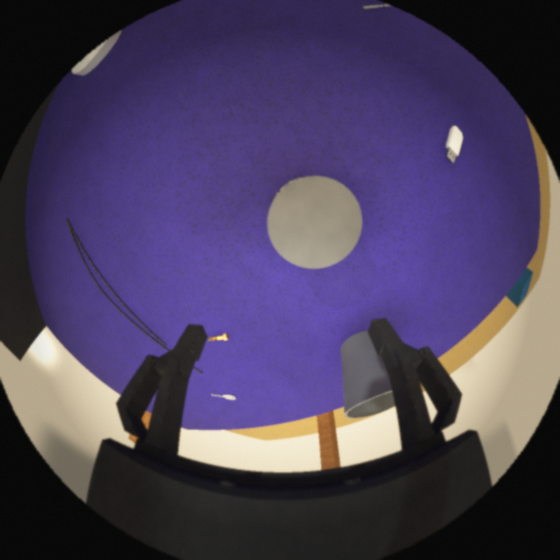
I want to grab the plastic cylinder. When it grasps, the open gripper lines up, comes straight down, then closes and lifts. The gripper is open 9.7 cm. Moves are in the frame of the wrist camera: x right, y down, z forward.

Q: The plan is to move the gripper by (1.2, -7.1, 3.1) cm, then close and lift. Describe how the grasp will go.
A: It's held firmly, and lifts cleanly.
